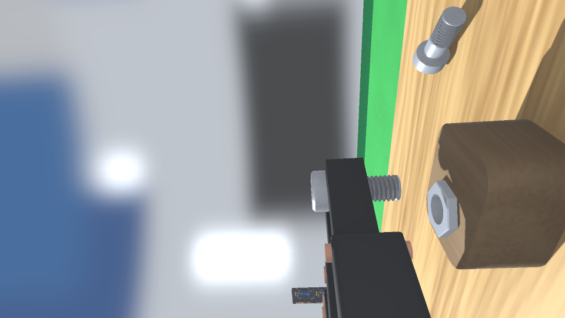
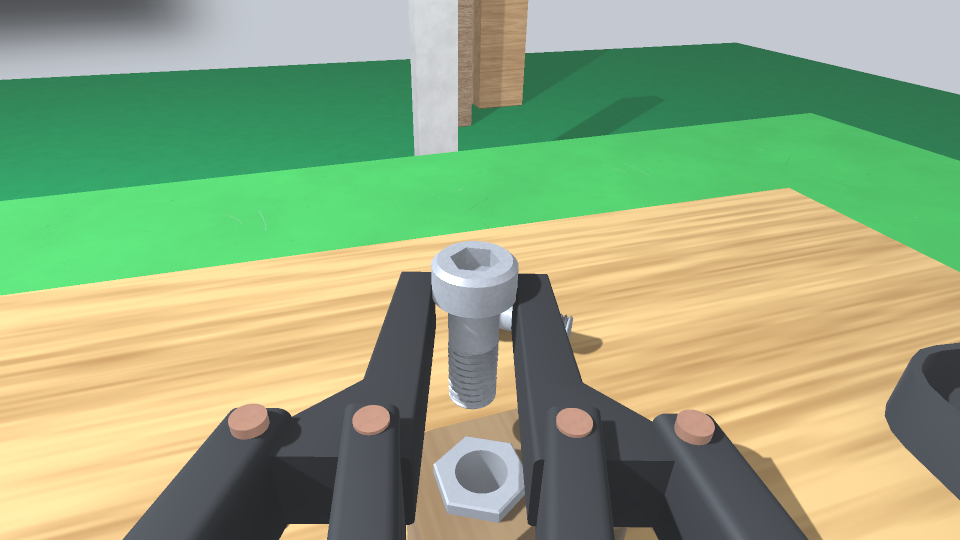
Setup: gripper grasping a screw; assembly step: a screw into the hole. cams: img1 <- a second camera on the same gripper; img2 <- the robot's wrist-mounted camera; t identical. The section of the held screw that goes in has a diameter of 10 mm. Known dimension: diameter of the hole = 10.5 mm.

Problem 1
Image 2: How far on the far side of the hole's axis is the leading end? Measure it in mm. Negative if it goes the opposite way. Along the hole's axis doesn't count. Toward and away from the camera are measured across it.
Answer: 10.9
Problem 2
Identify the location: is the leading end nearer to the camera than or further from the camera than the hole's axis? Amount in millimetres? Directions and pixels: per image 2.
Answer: further, 10.9 mm
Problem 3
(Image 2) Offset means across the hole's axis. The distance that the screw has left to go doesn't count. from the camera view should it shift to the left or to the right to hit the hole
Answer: to the right
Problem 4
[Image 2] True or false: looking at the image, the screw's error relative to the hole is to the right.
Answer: False
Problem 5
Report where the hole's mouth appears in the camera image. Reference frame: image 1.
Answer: (436, 209)
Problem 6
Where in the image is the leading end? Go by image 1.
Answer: (397, 187)
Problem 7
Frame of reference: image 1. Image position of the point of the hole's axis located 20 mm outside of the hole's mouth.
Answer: (377, 211)
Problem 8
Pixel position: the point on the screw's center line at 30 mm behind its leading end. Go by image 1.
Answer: (316, 191)
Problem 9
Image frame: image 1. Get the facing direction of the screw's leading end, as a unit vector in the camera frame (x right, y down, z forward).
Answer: [1.00, -0.05, -0.06]
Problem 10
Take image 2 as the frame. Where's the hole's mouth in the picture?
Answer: (481, 471)
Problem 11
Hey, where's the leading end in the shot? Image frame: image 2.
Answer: (472, 393)
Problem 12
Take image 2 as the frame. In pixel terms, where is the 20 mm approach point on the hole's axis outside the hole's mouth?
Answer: (483, 397)
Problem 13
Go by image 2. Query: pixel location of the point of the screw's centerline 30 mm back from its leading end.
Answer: (474, 268)
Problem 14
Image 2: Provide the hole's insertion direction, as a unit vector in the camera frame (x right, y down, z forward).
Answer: [-0.02, 0.85, 0.53]
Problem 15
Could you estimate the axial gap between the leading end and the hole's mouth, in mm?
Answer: 10.5 mm
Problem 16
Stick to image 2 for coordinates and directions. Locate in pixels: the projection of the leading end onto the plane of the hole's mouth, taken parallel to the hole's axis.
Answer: (471, 429)
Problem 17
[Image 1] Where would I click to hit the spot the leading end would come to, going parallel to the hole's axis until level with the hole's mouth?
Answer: (426, 186)
